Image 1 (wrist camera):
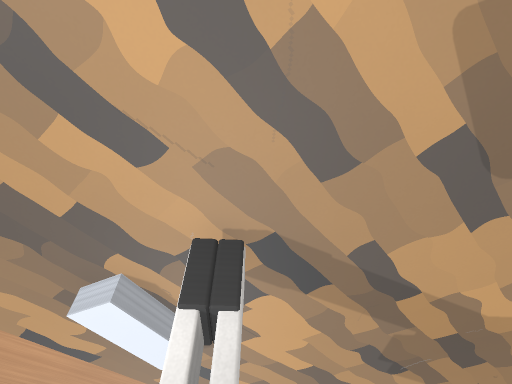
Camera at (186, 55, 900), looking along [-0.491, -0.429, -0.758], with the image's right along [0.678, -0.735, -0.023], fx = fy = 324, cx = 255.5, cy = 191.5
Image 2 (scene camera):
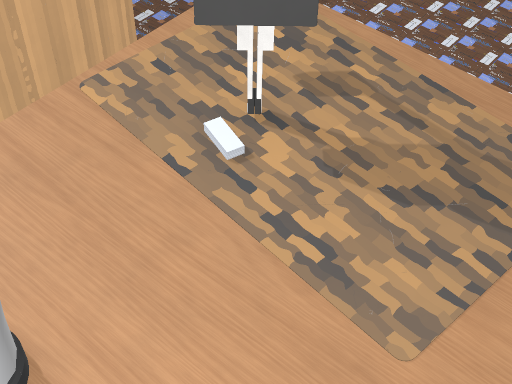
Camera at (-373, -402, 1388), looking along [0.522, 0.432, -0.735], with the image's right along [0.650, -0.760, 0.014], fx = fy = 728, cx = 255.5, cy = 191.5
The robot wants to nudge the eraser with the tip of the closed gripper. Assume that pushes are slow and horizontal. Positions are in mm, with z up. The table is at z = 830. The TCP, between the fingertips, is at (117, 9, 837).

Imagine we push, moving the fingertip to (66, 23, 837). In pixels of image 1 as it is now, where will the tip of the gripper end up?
(106, 304)

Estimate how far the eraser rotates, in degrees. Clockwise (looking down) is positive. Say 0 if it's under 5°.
-32
